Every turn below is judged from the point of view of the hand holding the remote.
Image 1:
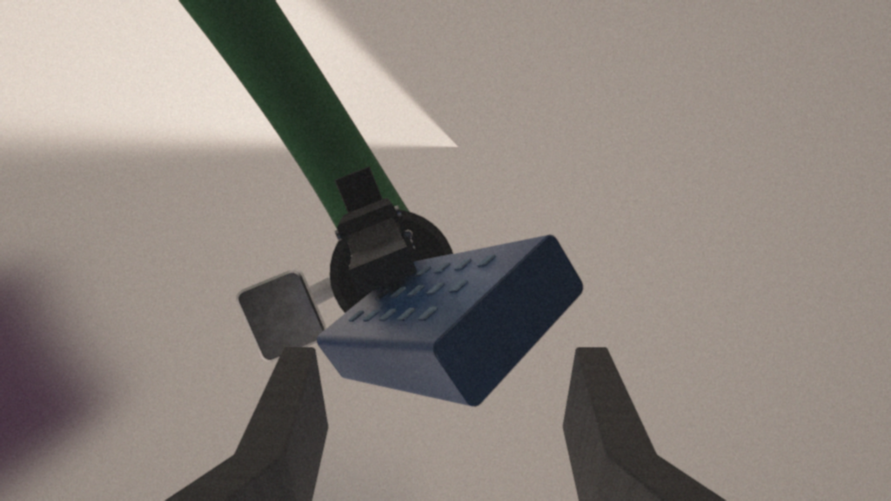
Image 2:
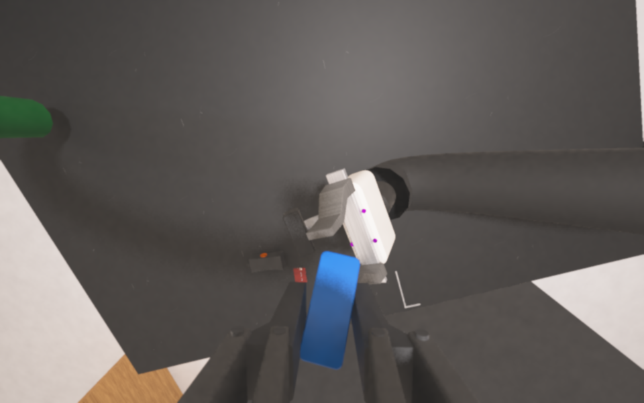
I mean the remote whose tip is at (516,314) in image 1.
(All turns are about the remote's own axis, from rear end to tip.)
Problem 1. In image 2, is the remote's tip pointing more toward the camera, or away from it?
away

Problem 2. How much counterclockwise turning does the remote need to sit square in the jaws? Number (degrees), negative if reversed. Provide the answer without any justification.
12.4
